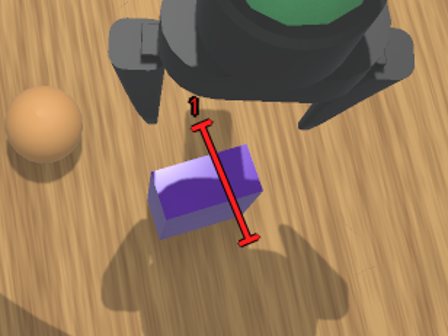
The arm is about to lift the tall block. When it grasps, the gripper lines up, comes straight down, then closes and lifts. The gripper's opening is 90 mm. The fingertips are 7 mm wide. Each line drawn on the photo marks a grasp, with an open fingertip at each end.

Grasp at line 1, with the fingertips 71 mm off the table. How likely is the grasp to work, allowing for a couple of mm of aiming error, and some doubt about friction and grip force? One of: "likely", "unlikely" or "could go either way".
likely
